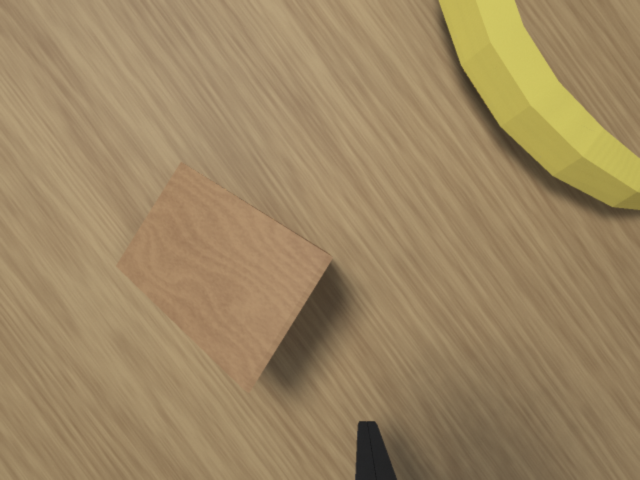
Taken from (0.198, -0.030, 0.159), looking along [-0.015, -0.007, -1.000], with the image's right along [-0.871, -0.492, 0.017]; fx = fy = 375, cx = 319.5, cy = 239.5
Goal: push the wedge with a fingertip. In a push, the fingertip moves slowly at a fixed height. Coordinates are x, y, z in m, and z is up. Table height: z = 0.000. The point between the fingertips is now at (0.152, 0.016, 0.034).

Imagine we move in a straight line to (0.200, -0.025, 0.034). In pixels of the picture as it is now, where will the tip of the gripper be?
(300, 249)

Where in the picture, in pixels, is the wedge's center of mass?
(238, 275)

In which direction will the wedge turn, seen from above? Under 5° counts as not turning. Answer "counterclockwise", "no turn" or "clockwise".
counterclockwise

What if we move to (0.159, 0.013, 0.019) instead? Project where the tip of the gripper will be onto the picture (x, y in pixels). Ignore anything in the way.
(348, 390)
